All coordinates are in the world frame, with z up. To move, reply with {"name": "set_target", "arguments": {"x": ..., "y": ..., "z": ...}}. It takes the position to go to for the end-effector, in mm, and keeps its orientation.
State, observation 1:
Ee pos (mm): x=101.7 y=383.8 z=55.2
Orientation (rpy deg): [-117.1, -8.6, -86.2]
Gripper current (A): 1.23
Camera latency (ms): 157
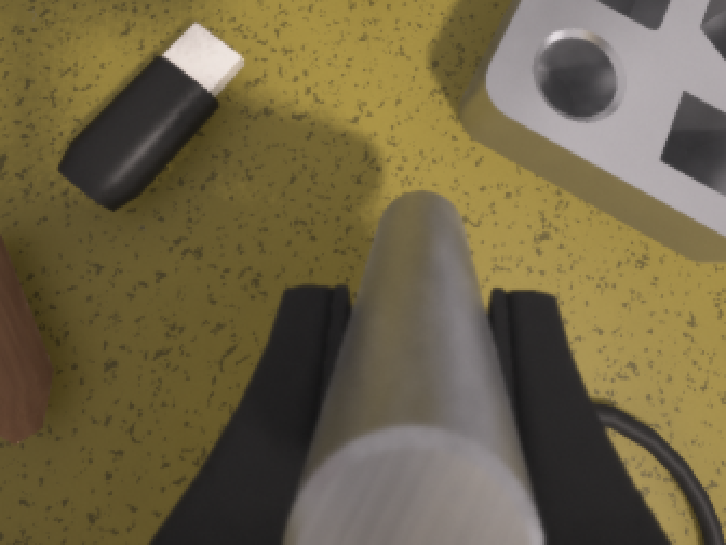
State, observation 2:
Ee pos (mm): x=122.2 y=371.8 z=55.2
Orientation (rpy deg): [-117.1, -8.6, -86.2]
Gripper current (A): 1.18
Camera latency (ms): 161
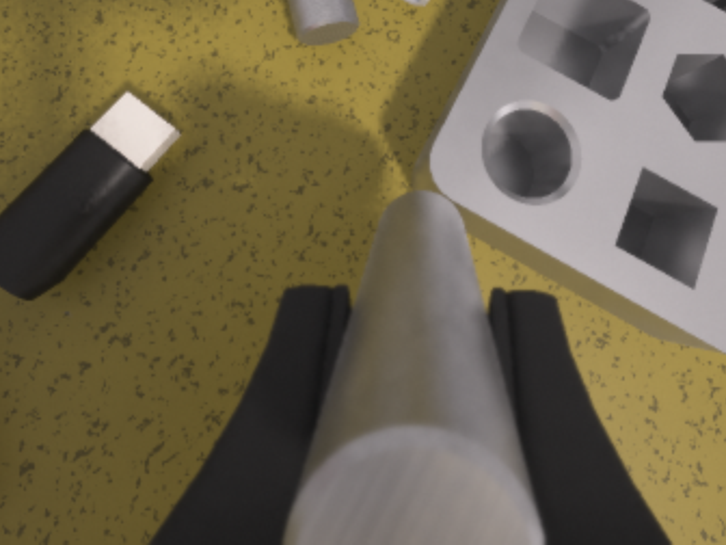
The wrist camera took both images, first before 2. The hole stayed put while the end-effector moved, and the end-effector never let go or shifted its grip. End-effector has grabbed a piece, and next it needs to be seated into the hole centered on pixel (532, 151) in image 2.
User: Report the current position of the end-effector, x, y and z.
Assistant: x=122.2 y=371.8 z=55.2
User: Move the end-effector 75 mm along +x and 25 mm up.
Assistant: {"name": "set_target", "arguments": {"x": 197.2, "y": 371.8, "z": 80.2}}
